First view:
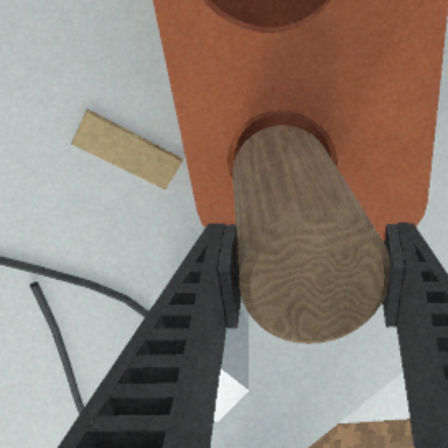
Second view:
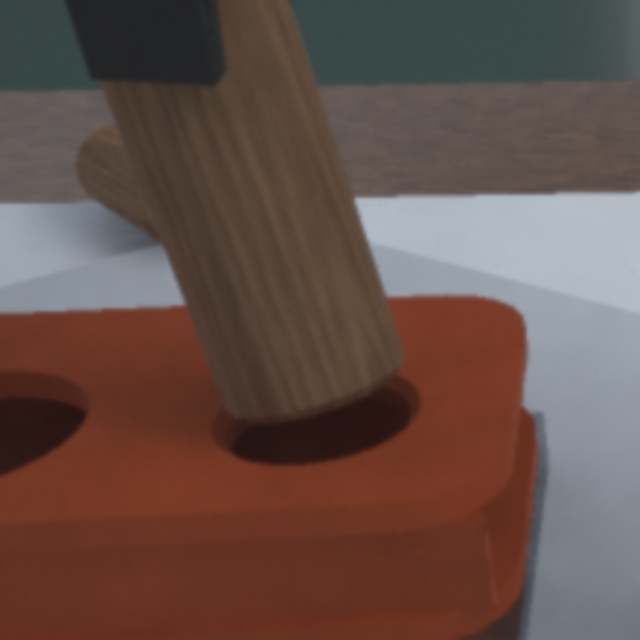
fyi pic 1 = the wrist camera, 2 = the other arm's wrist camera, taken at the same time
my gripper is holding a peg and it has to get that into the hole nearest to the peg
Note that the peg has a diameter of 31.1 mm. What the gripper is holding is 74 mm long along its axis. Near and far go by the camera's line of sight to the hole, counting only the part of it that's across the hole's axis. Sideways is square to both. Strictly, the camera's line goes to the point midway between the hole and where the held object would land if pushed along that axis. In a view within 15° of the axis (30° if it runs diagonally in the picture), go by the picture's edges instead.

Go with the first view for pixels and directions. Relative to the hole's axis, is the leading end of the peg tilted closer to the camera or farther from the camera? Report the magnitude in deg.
12.2 degrees farther
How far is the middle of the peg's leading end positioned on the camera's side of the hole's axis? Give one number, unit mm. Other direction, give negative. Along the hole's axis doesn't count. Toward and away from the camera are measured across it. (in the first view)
-1
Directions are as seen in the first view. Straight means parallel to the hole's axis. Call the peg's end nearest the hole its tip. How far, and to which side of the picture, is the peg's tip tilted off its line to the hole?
6.9° to the left
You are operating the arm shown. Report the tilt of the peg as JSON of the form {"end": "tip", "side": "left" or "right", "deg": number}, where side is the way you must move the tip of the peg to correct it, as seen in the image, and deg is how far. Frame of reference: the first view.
{"end": "tip", "side": "right", "deg": 6.9}
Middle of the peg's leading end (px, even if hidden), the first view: (282, 173)
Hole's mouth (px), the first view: (282, 163)
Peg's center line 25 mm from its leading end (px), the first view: (290, 200)
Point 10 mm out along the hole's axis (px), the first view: (281, 178)
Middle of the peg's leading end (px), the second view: (320, 390)
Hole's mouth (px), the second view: (318, 412)
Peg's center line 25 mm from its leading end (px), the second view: (271, 253)
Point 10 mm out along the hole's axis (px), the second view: (308, 361)
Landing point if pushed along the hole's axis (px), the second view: (324, 412)
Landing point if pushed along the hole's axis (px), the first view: (282, 166)
